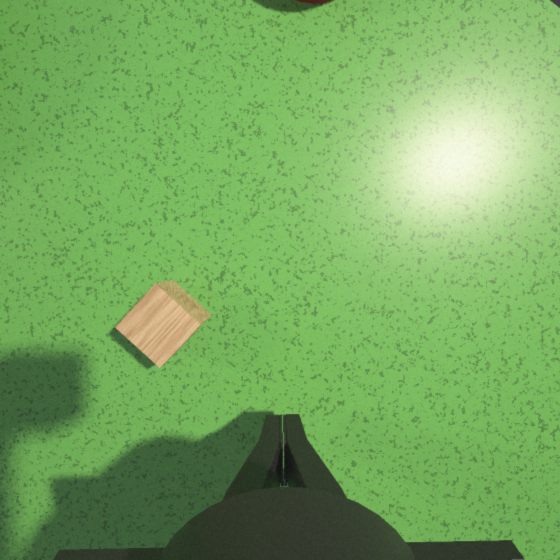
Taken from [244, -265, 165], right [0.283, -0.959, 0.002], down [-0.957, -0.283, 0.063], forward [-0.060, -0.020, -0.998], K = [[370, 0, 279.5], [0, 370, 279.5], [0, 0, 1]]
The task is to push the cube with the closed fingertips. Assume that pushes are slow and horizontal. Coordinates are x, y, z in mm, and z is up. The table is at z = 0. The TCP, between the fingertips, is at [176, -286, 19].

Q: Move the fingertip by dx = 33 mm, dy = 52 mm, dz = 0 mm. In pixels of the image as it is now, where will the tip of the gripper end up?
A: [180, 321]

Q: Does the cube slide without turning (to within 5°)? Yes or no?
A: No
